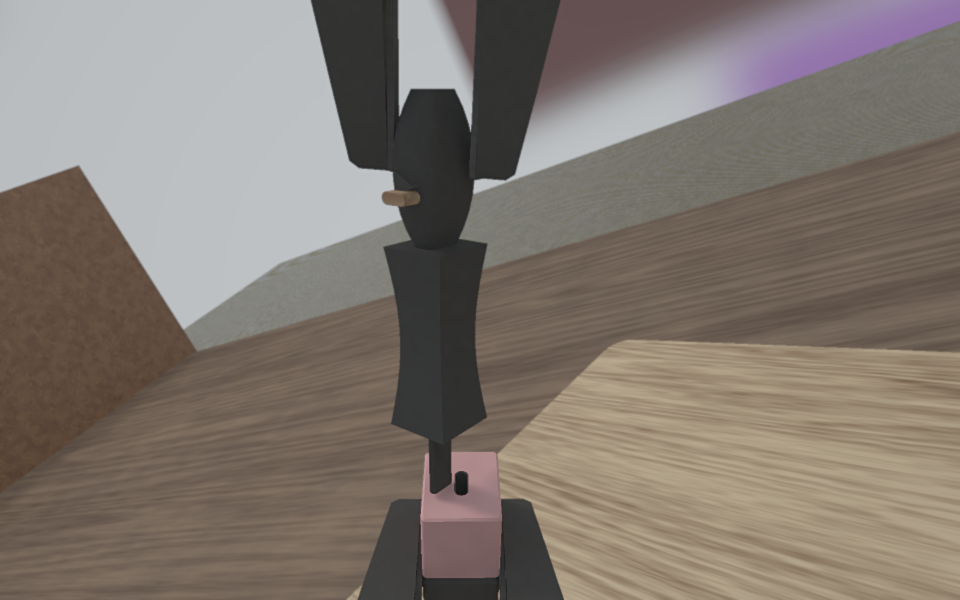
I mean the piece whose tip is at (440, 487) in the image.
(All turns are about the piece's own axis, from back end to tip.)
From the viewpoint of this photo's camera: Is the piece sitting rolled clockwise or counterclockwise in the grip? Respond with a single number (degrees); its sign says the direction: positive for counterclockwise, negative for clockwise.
-32
